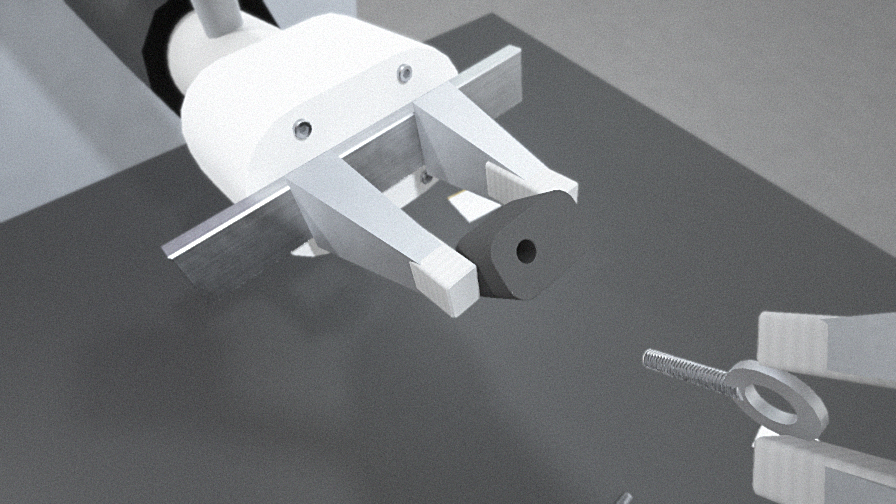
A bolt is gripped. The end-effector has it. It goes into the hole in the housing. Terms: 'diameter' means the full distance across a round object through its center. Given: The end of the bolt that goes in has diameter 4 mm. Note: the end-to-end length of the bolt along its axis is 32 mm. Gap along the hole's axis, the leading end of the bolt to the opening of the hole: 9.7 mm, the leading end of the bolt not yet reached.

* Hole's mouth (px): (527, 251)
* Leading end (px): (648, 358)
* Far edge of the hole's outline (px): (537, 252)
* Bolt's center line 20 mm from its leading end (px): (743, 389)
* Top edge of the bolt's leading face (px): (650, 348)
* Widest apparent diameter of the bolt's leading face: 19 px
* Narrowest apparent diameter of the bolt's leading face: 13 px
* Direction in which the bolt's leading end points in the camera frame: [-0.43, -0.07, 0.90]
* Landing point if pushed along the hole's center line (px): (613, 351)

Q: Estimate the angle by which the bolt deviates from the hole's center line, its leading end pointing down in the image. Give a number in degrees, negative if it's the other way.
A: -6

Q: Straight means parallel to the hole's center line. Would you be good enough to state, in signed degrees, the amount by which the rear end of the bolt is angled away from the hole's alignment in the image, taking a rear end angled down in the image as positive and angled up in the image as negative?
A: +6°

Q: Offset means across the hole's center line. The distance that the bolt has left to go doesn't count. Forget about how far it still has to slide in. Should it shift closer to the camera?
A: Yes

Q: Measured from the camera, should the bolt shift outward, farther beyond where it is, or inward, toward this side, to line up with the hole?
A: Inward
